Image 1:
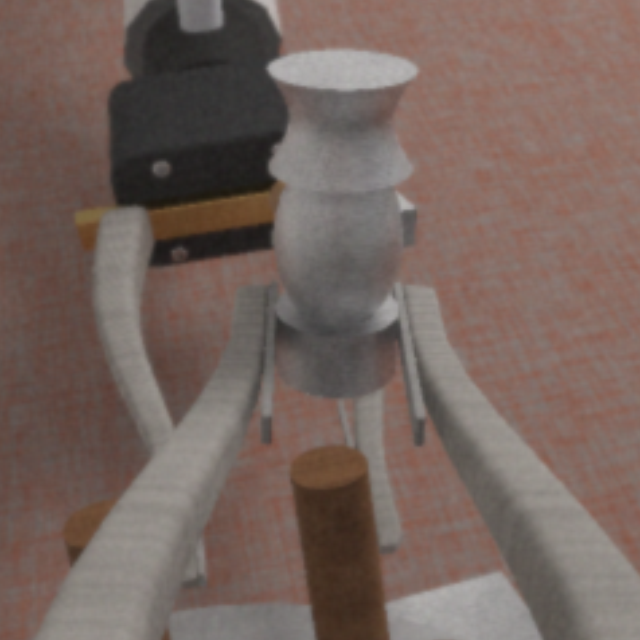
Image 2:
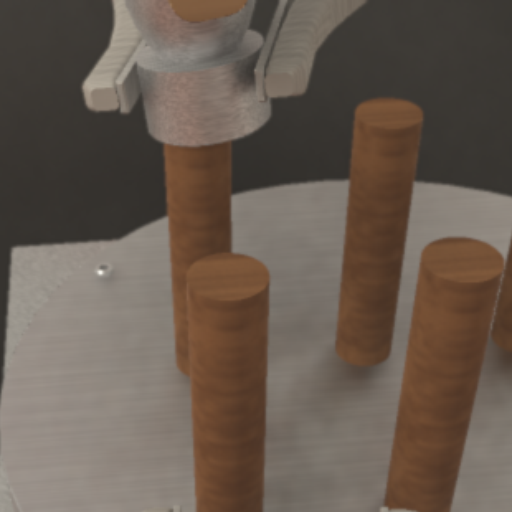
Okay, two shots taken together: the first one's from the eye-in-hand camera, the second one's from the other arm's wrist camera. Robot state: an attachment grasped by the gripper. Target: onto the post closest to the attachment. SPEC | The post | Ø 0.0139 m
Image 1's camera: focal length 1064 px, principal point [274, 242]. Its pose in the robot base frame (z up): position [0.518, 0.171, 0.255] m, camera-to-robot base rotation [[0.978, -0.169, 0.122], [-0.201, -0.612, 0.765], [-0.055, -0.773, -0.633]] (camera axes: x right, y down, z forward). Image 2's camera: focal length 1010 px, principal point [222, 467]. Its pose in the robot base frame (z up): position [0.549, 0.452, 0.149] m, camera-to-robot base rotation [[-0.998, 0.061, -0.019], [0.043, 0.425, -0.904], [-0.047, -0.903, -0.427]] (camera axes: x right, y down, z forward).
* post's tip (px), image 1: [328, 466]
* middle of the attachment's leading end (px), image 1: [335, 367]
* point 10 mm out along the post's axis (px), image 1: [321, 416]
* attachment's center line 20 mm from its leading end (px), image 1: [338, 254]
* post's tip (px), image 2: [227, 276]
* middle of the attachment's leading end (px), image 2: [209, 121]
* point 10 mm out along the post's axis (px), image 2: [227, 222]
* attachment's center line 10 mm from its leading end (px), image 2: [200, 55]
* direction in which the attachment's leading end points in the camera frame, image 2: [0.13, 0.76, 0.63]
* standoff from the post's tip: 23 mm
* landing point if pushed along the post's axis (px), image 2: [212, 248]
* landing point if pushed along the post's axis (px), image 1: [351, 489]
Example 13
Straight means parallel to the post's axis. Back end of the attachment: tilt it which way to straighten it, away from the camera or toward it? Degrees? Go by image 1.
Away from the camera, 4°
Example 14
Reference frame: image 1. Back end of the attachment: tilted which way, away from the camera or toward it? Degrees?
Toward the camera, 4°
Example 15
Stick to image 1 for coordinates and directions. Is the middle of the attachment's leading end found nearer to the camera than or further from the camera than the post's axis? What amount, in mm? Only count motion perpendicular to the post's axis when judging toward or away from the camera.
8 mm nearer
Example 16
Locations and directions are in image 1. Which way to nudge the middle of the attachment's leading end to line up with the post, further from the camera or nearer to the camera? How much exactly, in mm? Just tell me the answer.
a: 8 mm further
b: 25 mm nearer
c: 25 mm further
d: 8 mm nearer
a
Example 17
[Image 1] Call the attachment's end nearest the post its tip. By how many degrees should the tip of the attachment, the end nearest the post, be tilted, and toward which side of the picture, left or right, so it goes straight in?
8° to the right
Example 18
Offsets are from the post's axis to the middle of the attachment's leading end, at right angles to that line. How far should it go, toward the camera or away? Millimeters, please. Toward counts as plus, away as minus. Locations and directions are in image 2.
+8 mm
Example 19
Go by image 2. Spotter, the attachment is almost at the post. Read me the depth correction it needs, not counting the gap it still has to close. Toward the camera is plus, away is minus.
+8 mm
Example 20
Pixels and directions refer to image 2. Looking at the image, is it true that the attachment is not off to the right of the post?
Yes
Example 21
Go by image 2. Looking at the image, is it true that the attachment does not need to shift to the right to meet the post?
No
